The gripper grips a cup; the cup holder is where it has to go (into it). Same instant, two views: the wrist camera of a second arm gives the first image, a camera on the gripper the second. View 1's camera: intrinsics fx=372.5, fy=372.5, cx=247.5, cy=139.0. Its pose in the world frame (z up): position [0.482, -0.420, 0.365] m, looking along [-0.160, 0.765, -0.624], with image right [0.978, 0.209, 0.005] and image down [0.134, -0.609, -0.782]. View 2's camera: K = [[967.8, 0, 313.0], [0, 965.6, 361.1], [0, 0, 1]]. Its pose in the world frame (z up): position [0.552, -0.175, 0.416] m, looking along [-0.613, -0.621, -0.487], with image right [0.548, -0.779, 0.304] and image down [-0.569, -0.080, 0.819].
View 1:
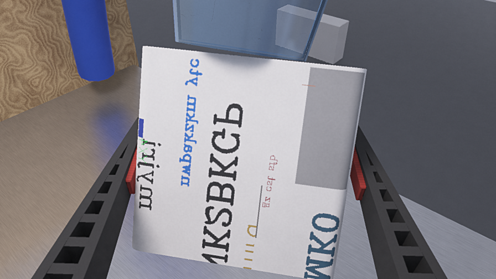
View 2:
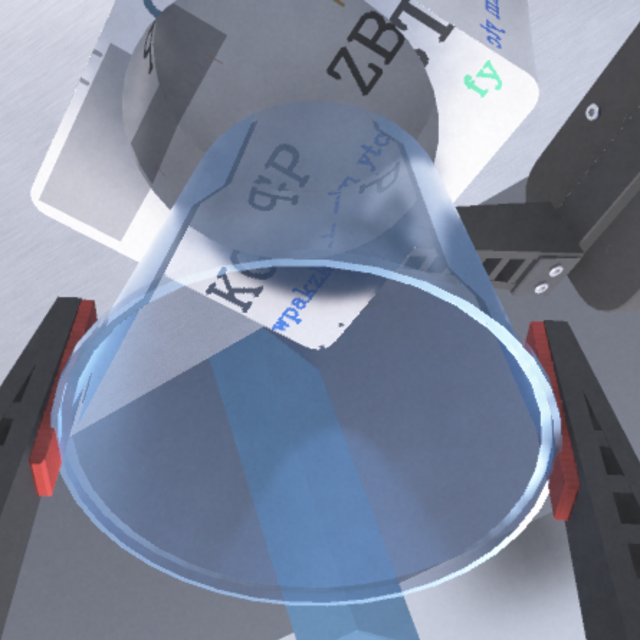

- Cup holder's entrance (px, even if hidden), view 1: (271, 62)
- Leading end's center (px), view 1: (241, 51)
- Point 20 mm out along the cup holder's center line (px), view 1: (276, 13)
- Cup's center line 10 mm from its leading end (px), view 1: (245, 24)
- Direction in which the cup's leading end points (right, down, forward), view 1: [-0.15, 0.96, 0.24]
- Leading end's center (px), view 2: (316, 218)
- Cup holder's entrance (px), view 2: (278, 131)
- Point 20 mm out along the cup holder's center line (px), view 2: (262, 191)
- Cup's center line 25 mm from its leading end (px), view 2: (313, 299)
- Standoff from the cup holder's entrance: 2.6 mm
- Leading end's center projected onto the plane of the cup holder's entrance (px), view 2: (318, 211)
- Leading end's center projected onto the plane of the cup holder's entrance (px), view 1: (240, 58)

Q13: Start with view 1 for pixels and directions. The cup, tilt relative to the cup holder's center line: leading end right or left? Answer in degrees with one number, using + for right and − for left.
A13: -2.5

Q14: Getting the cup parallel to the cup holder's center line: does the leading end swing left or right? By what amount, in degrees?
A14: Right, 2.5°

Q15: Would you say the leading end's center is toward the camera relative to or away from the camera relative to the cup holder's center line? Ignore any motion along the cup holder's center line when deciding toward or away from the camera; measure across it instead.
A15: Toward

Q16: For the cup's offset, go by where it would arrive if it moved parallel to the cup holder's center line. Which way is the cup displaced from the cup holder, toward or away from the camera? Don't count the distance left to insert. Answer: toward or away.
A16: toward

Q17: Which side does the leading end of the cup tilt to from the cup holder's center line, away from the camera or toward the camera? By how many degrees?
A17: Away, 4.0°

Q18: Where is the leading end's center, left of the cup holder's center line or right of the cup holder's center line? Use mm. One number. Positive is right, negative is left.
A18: -12.5

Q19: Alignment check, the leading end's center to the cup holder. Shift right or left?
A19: Right

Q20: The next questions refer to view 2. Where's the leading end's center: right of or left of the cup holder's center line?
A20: Right

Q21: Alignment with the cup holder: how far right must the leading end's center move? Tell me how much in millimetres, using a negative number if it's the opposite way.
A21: -10.7

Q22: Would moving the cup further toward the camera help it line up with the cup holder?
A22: Yes
